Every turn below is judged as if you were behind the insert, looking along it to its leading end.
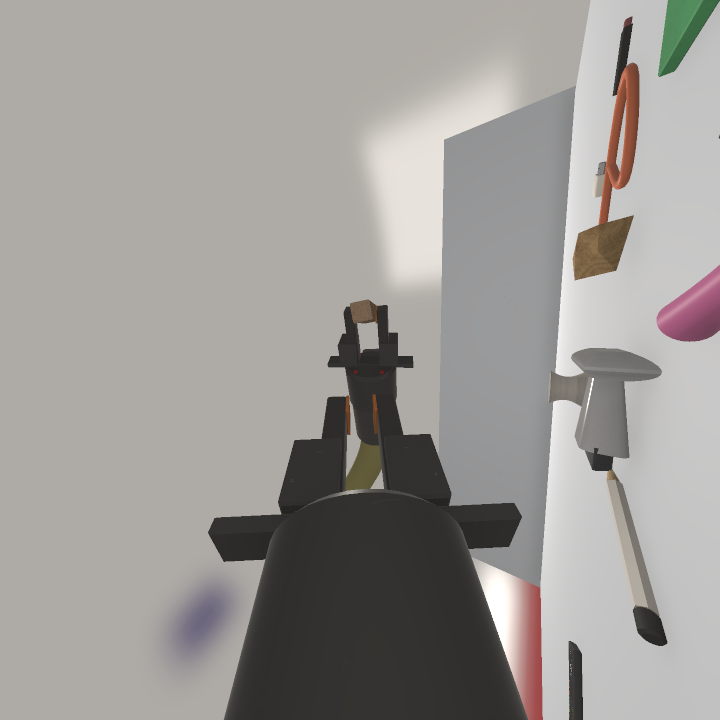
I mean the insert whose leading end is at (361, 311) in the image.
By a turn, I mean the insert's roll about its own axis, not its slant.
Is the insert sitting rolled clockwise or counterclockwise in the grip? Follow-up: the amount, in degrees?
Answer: 10° clockwise

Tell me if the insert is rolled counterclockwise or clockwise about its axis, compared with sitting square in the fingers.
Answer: Clockwise
